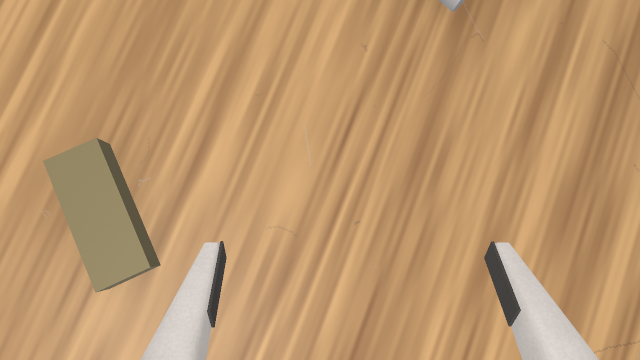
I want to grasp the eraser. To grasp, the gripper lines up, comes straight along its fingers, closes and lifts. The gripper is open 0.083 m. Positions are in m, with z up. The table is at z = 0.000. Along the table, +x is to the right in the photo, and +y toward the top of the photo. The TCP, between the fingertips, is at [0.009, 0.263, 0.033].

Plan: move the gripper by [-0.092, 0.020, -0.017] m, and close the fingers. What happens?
The fingers miss it, and close on air.
